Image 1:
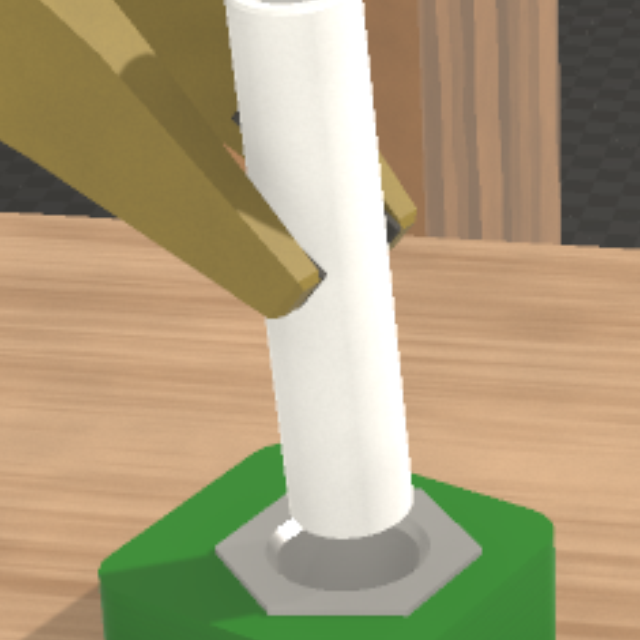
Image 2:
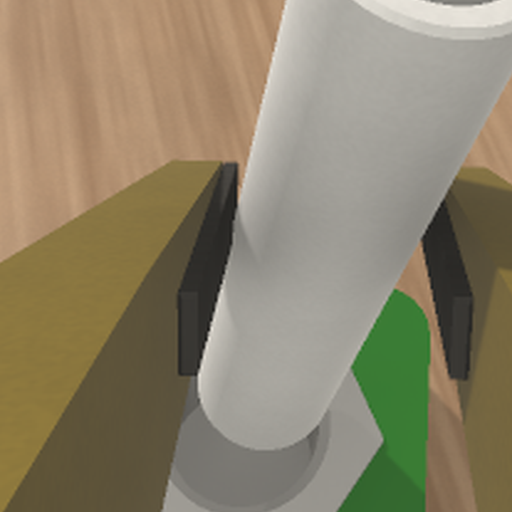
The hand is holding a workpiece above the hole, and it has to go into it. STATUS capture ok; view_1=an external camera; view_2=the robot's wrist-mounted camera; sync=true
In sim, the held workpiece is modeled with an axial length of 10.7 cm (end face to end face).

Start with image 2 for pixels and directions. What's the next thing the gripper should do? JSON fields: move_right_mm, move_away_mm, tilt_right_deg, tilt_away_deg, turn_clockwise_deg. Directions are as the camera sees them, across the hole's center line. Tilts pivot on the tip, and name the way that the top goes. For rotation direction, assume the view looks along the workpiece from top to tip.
{"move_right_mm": -2.9, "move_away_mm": -3.2, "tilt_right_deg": -5, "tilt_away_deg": 0, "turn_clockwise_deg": 0}
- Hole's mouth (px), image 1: (347, 547)
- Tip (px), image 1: (351, 502)
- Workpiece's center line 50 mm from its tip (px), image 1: (325, 272)
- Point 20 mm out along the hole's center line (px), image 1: (343, 455)
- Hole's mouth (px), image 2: (244, 422)
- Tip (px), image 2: (265, 380)
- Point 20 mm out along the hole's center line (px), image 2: (248, 380)
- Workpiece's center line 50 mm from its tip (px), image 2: (318, 242)
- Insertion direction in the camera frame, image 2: [-0.13, 0.65, 0.75]
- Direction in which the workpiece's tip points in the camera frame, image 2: [-0.22, 0.63, 0.74]
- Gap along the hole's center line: 12.3 mm
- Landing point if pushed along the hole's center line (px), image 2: (262, 405)
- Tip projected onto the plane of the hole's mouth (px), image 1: (354, 558)
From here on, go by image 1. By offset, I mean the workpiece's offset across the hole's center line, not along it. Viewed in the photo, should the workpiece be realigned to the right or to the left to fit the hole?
Left
